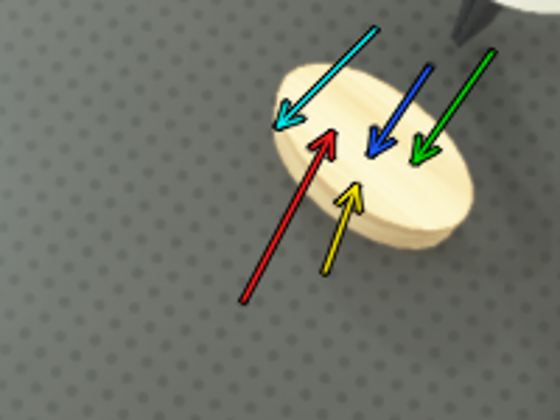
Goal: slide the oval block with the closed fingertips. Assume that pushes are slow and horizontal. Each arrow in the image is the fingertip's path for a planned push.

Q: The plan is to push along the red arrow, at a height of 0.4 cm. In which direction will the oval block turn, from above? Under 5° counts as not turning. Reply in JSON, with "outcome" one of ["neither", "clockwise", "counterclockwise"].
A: {"outcome": "clockwise"}
